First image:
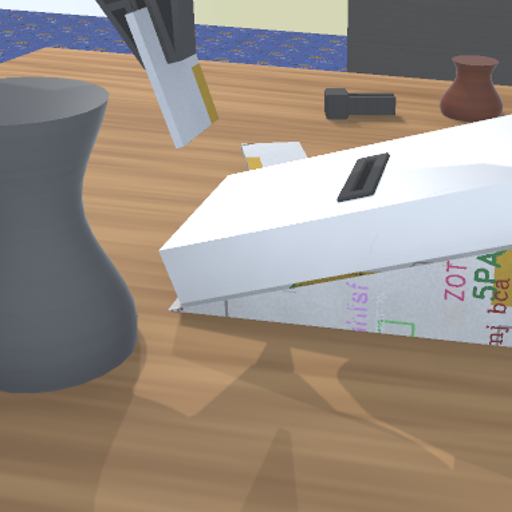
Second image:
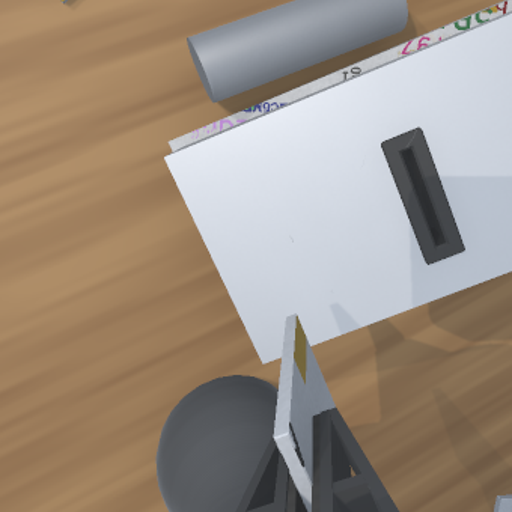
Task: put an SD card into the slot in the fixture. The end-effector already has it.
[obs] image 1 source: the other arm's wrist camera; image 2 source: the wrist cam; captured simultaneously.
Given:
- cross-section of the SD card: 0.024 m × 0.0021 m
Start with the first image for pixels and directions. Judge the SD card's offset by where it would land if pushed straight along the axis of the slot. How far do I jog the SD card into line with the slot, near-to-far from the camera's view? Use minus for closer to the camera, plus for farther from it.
+3 mm
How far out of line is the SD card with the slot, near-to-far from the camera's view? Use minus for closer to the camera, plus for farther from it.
-3 mm
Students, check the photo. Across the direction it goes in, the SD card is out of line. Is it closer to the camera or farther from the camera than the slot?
Closer
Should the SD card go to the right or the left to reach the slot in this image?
The right
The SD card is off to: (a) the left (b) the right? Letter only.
a
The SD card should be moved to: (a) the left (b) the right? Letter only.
b
